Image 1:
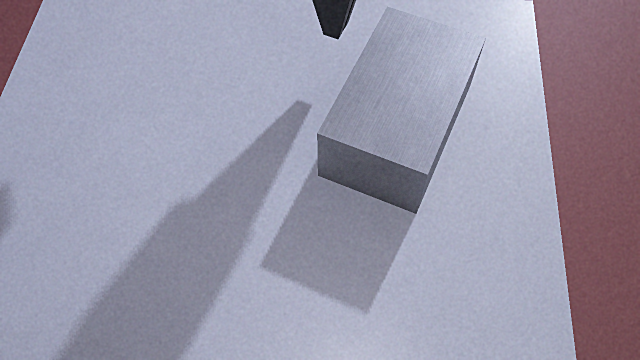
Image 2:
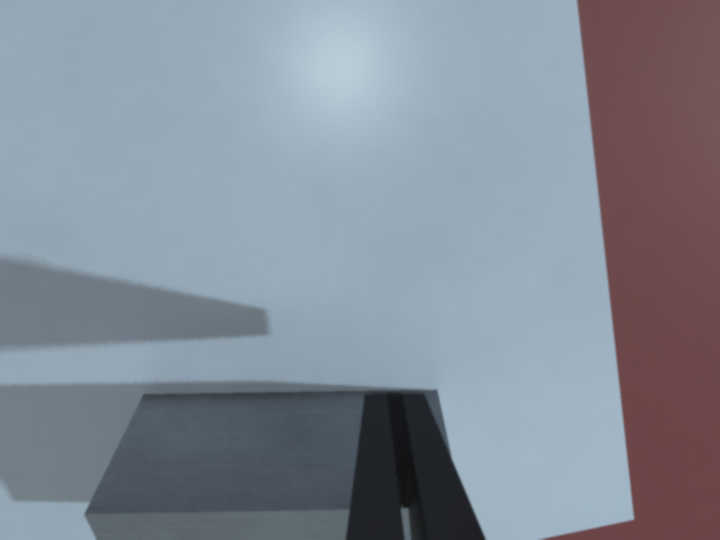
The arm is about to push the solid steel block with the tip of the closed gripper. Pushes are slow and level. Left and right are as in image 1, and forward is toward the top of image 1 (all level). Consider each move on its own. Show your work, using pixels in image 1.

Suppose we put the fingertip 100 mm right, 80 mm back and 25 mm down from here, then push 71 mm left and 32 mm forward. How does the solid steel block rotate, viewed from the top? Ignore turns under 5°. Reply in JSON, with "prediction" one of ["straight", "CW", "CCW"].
Center of mass: (401, 107)
Path: (514, 165) to (385, 119)
The line of the push goes through the center of mass.
That leaves almost no lever to turn it.
Answer: {"prediction": "straight"}

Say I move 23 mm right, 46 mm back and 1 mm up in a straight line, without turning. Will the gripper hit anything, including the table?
Path of the gripper's tip: (335, 29) to (378, 89)
Height above the table: 30 mm to 31 mm
After 23 mm, a finger hits the solid steel block at (360, 55).
Answer: Yes.

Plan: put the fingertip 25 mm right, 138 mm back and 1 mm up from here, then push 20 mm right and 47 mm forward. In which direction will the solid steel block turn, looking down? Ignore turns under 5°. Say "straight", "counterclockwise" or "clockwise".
Center of mass: (401, 107)
Path: (392, 239) to (425, 156)
Looking along the push, its line passes 24 mm right of the center of mass.
Pushing on the right turns it counterclockwise.
Answer: counterclockwise

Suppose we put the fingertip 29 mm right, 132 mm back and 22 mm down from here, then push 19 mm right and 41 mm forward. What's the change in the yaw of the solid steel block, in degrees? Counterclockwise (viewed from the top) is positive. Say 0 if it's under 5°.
Center of mass: (401, 107)
Path: (394, 247) to (424, 179)
Looking along the push, its line passes 27 mm right of the center of mass.
Pushing on the right turns it counterclockwise.
Answer: 9
